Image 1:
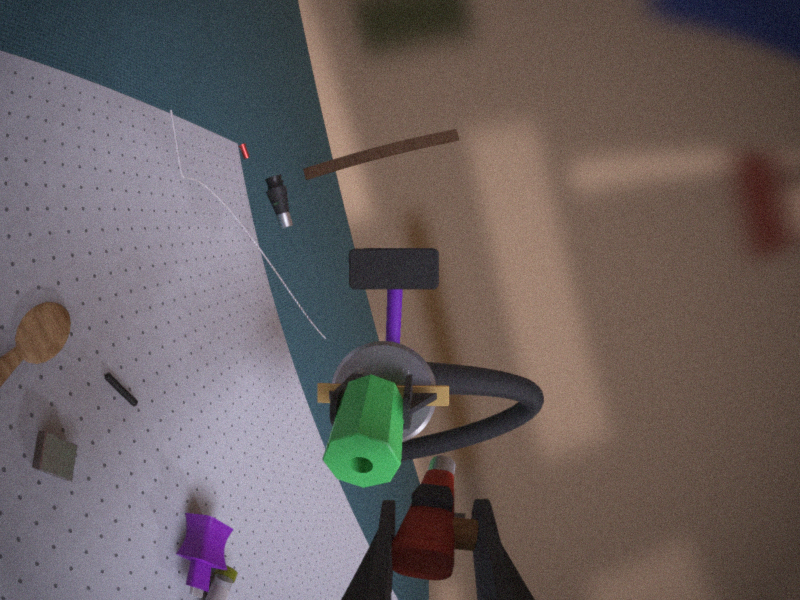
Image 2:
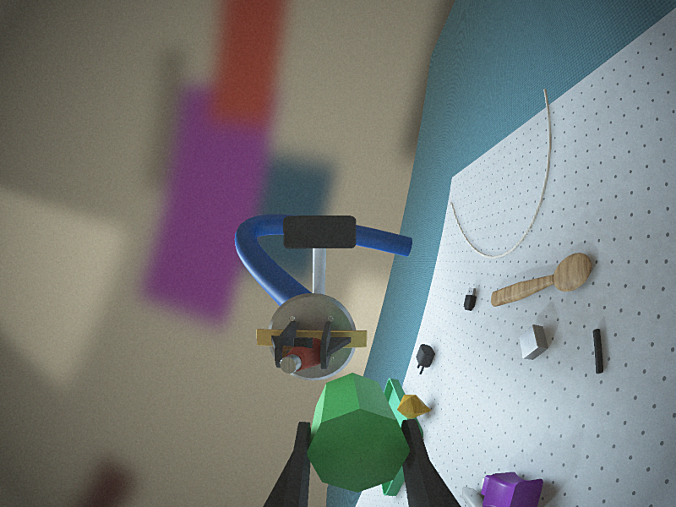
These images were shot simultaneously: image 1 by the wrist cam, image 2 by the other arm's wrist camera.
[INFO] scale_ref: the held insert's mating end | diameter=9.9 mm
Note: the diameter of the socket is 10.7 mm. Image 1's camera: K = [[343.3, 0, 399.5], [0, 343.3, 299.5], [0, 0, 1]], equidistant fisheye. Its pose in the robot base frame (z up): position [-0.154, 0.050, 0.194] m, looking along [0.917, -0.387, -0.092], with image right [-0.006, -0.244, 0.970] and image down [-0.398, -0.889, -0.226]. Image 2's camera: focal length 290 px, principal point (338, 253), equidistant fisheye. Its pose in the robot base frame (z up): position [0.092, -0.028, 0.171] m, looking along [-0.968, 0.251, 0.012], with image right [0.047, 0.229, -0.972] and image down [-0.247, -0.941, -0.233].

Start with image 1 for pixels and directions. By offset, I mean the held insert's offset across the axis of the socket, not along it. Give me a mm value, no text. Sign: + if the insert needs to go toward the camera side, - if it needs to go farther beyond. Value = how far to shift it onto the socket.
-20
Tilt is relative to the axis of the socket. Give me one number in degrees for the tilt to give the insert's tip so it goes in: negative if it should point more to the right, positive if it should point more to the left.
+11°
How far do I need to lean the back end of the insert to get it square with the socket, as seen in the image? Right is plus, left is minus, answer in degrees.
11°
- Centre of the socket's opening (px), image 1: (361, 465)
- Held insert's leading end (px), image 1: (442, 463)
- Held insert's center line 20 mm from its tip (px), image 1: (434, 503)
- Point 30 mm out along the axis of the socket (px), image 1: (351, 517)
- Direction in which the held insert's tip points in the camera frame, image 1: [0.23, -0.30, 0.93]
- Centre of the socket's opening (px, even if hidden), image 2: (351, 407)
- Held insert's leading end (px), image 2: (288, 365)
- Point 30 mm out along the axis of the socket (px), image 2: (349, 390)
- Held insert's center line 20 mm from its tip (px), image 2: (299, 358)
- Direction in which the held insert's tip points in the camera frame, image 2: [-0.19, -0.14, -0.97]
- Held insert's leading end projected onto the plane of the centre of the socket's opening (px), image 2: (282, 372)
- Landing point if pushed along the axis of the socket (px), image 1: (440, 436)
